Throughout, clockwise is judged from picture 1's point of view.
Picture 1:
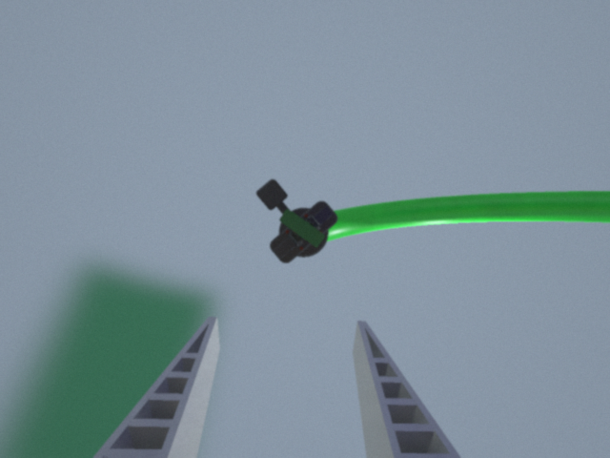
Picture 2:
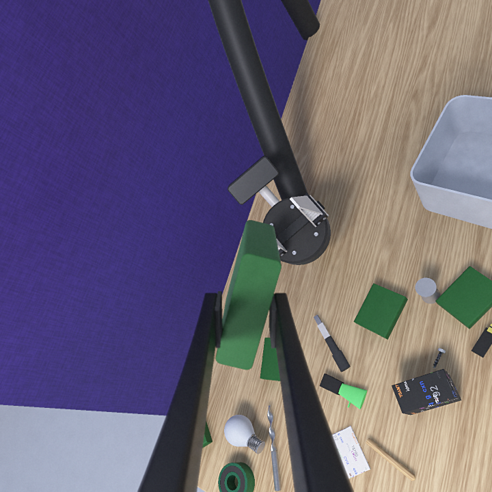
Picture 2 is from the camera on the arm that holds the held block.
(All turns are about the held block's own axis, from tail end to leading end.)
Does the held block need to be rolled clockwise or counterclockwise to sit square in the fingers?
clockwise

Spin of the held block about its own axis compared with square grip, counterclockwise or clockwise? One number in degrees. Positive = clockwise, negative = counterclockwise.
-14
